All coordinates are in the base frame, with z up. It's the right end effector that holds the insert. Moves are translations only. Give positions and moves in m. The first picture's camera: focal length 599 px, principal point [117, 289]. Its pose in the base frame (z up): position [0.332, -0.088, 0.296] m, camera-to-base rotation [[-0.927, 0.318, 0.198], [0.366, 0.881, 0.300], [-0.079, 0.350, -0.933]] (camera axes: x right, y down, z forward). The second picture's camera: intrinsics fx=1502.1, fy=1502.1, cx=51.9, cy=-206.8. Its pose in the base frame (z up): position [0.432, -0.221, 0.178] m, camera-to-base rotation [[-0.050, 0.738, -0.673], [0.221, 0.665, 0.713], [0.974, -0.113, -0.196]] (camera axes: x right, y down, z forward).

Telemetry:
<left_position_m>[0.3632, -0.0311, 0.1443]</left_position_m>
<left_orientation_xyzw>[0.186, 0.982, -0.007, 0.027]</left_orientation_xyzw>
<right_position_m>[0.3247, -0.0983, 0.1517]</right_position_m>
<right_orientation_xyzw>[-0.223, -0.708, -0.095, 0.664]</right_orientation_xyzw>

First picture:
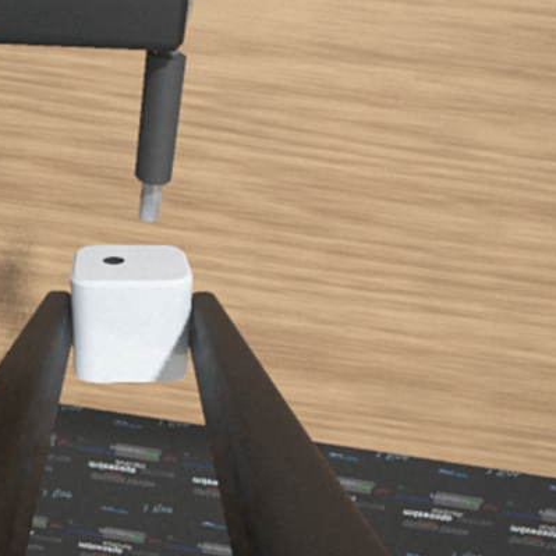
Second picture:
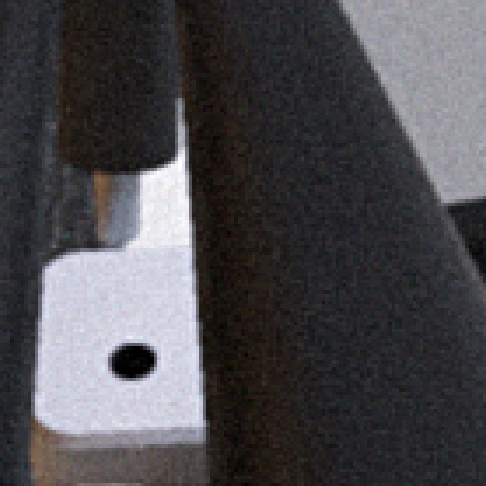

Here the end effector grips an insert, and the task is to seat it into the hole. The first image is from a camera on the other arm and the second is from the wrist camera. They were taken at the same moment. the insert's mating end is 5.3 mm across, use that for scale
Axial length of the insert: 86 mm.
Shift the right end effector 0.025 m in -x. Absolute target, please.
[0.2997, -0.0983, 0.1517]
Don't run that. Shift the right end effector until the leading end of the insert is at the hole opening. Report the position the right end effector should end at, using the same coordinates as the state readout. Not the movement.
[0.3374, -0.0907, 0.1522]
